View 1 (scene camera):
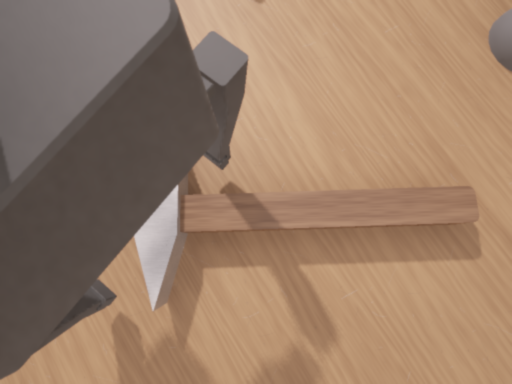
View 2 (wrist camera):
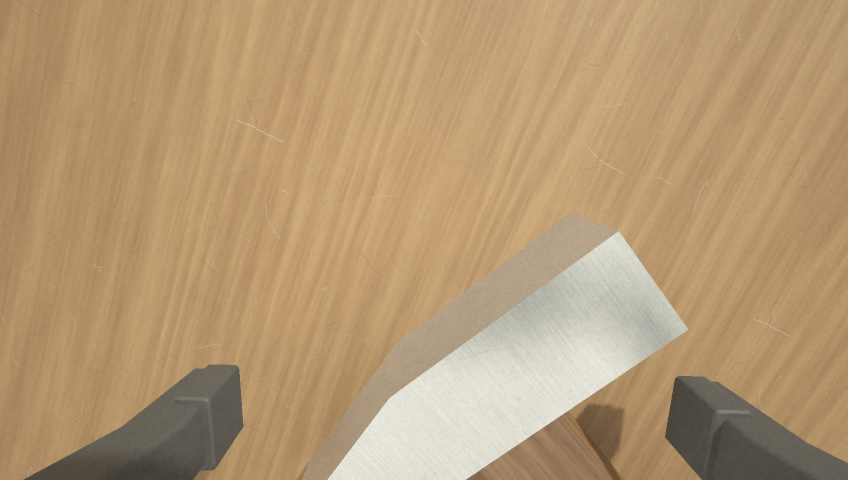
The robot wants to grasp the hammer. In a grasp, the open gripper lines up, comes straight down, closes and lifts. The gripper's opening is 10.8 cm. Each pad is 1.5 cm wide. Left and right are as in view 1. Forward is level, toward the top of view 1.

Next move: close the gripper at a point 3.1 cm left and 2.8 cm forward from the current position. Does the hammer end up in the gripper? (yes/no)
no
